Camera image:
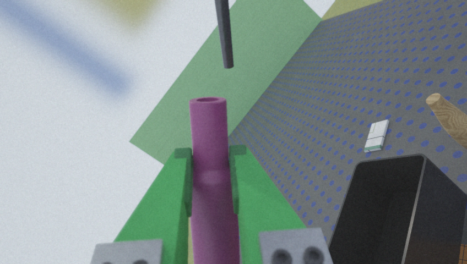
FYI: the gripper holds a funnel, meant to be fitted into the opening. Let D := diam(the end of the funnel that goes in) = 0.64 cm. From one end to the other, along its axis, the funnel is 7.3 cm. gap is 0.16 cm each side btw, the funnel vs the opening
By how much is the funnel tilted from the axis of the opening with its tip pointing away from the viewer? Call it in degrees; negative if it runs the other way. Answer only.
21
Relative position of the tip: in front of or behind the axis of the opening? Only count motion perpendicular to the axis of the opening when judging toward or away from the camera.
Behind
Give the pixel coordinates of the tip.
(228, 66)
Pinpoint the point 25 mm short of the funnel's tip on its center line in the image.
(222, 12)
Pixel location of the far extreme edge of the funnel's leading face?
(228, 64)
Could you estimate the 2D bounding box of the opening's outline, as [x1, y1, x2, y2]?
[196, 97, 219, 101]
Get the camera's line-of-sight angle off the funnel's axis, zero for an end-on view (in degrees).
65°
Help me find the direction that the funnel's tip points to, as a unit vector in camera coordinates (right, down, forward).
[0.09, 0.78, 0.62]
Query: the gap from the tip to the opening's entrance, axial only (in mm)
11.7 mm
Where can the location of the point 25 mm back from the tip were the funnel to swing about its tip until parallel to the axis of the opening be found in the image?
(226, 10)
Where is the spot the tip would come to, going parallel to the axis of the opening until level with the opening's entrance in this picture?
(229, 90)
